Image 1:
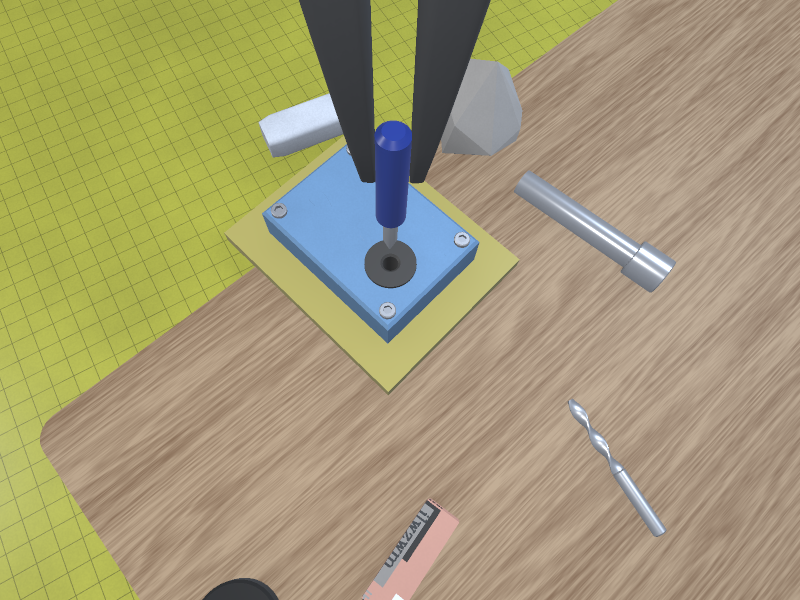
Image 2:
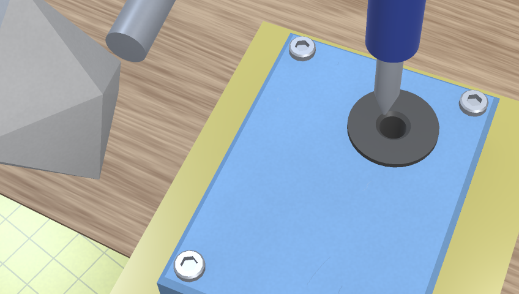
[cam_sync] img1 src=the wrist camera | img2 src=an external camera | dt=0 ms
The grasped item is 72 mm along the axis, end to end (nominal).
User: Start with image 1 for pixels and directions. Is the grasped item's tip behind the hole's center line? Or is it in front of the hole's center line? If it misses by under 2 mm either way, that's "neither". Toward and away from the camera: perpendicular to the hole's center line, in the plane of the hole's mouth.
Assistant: behind
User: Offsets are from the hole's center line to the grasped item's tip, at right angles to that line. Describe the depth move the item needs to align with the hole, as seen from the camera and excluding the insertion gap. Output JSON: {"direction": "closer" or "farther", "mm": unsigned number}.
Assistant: {"direction": "closer", "mm": 3.2}
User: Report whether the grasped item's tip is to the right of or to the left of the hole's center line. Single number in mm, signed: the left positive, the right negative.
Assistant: 0.3
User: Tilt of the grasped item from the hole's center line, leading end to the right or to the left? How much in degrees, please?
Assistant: 1 degree left
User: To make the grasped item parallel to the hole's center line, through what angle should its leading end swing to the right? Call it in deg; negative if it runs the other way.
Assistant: 1
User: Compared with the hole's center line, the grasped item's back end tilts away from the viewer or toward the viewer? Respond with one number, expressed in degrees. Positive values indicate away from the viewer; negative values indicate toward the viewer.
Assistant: 1
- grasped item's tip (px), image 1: x=389, y=248
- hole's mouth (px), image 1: x=390, y=262
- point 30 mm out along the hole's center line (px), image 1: x=390, y=227
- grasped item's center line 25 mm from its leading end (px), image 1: x=390, y=215
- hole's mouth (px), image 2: x=393, y=125
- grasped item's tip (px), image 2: x=384, y=113
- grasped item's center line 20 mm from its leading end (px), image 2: x=390, y=58
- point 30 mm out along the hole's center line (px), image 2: x=407, y=44
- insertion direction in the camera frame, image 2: [0.02, 0.55, 0.84]
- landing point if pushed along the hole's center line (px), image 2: x=381, y=130
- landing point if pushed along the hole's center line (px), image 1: x=389, y=255
